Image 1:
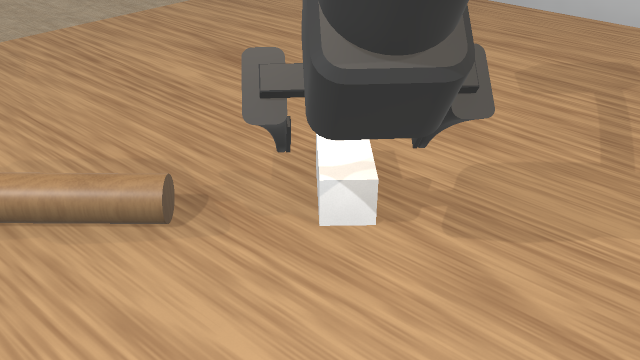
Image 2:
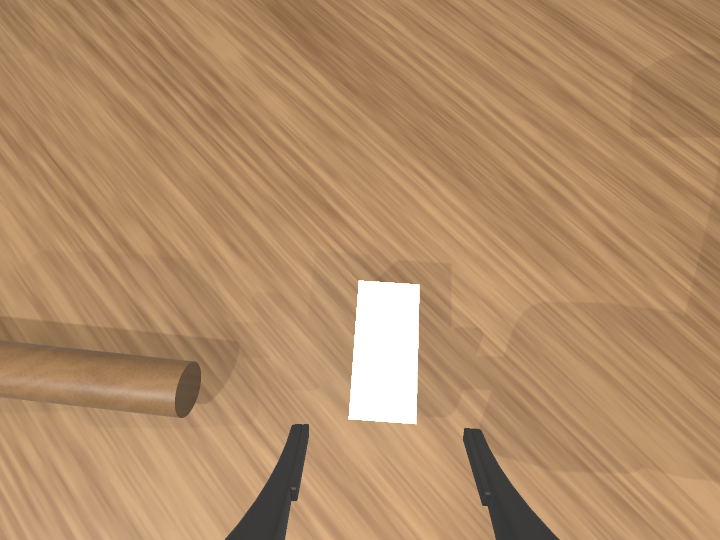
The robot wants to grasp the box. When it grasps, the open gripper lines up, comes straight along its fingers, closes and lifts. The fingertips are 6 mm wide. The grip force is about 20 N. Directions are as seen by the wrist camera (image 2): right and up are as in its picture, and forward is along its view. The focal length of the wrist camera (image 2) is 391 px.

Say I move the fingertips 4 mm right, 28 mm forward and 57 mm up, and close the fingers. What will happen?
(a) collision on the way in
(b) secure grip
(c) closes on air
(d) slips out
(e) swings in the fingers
c

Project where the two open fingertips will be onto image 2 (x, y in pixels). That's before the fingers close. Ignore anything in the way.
(326, 282) and (456, 284)

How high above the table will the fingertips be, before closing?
40 mm
